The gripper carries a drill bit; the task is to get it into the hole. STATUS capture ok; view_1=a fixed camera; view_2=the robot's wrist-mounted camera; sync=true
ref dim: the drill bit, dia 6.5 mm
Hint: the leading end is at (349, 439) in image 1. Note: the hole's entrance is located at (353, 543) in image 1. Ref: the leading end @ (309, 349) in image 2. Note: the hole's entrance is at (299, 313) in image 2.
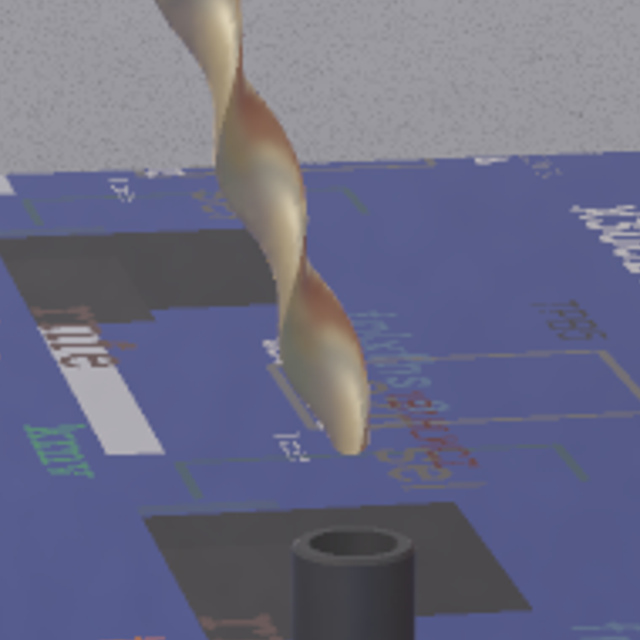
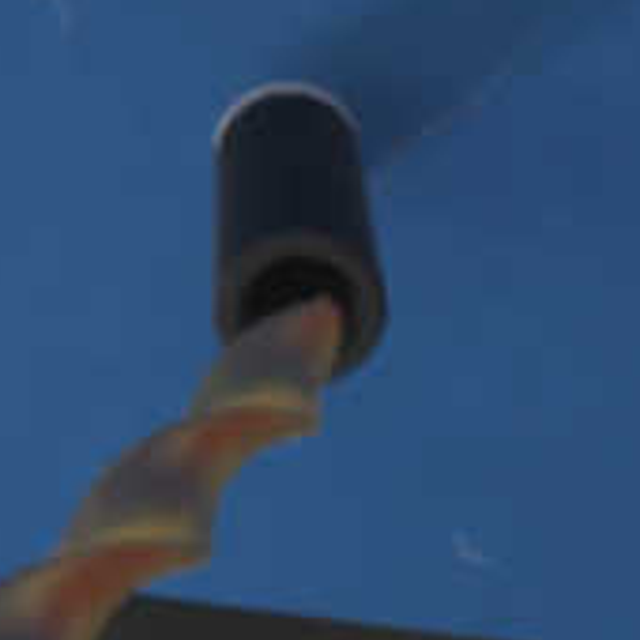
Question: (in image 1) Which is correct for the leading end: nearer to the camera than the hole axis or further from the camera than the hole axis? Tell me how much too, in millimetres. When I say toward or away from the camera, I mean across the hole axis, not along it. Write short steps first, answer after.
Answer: Image 1: leading end at (349, 439), hole at (353, 543)
Image 2: leading end at (309, 349), hole at (299, 313)
Let g be the gap along the axis, d the offset away from image 1's camera, and s the offset to the right in image 1
s ≈ -0.4 mm
In image 1 it looks 8.2 mm out along the axis: 0.96 g + 0.29 d = 8.2
In image 2 it looks 2.0 mm out along the axis: 0.38 g - 0.74 d + 0.55 s = 2.0
Solving: g = 8.2 mm, d = 1.2 mm
Final answer: 1.2 mm further
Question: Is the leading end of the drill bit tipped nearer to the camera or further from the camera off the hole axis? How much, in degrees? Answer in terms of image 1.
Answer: 9° further
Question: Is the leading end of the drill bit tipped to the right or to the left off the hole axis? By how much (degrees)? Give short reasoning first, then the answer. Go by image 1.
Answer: Leading end at (349, 439)
30 mm back along its center line: (233, 100)
If it were straight, that would be at (352, 66)
The difference has a component of 117.8 px to the left
At about 12.94 px/mm, that's 117.8 / 12.94 = 9.1 mm
Its back end leans asin(9.1 / 30) = 18° that way, so its leading end points to the right
Final answer: 18° right
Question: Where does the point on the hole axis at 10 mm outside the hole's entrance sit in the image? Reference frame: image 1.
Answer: (354, 421)
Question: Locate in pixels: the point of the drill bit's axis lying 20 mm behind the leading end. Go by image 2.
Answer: (177, 492)
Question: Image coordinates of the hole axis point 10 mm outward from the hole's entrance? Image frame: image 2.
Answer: (305, 382)
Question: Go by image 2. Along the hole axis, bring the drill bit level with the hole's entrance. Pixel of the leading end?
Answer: (304, 294)
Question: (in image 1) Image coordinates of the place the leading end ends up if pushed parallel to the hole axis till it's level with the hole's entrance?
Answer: (348, 538)
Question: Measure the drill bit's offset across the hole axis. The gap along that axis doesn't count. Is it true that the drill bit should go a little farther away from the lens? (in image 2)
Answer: Yes
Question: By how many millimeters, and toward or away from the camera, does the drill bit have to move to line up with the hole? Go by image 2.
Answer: 1.2 mm away from the camera.
